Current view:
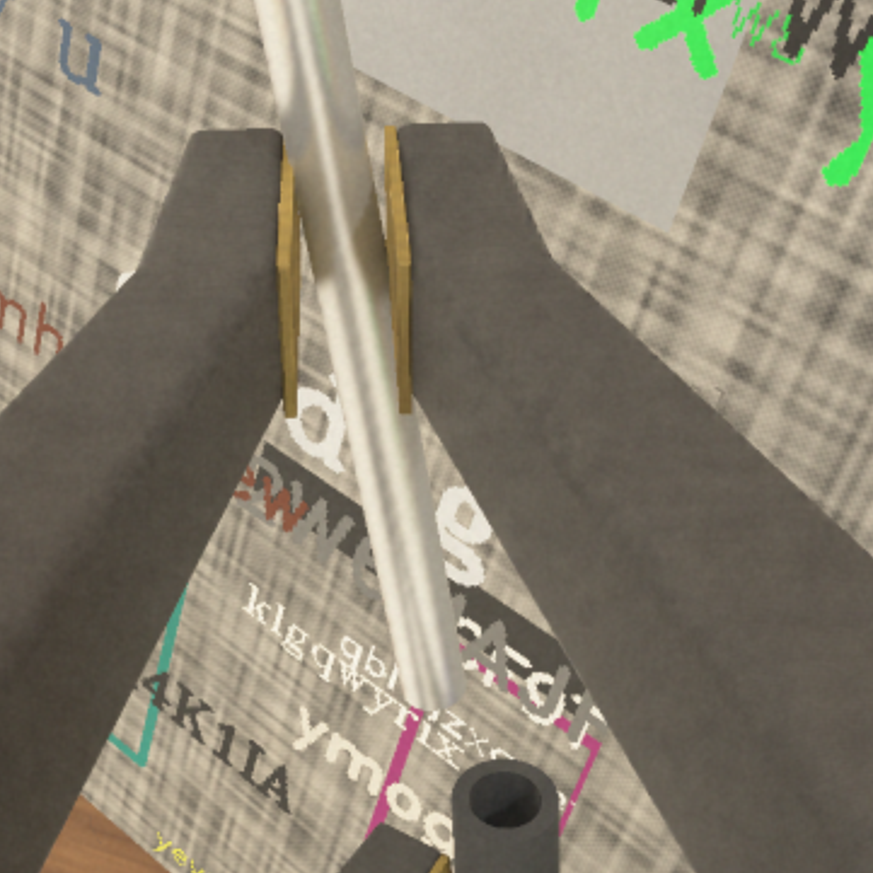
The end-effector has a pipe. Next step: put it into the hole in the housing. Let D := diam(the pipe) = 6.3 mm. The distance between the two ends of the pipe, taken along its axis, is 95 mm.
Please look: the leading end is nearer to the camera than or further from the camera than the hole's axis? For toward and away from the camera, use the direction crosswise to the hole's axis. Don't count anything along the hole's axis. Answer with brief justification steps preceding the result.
Leading end at (434, 685), hole at (505, 799)
Gap along the axis ≈ 10.4 mm
Pushed straight in, it lands at (438, 764)
Its miss has a component of 35.9 px further from the camera
Scale that way ≈ 7.89 px/mm
Offset = 35.9 / 7.89 = 4.6 mm
So: further

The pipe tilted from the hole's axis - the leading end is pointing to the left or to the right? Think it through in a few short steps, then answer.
Leading end at (434, 685)
50 mm back along its center line: (348, 254)
If it were straight, that would be at (410, 227)
The difference has a component of 62.0 px to the left
At about 12.23 px/mm, that's 62.0 / 12.23 = 5.1 mm
Its rear end leans asin(5.1 / 50) = 6° that way, so its leading end points to the right
So: right

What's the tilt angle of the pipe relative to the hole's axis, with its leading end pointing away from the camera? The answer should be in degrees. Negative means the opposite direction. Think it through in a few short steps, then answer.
Leading end at (434, 685)
50 mm back along its center line: (348, 254)
If it were straight, that would be at (410, 227)
The difference has a component of 20.6 px nearer to the camera
At about 5.7 px/mm, that's 20.6 / 5.7 = 3.6 mm
Its rear end leans asin(3.6 / 50) = 4° that way, so its leading end points further from the camera
So: 4
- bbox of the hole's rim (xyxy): [469, 771, 541, 828]
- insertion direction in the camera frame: [0.07, 0.89, 0.45]
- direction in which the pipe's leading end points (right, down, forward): [0.17, 0.85, 0.50]
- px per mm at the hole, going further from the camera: 8.1
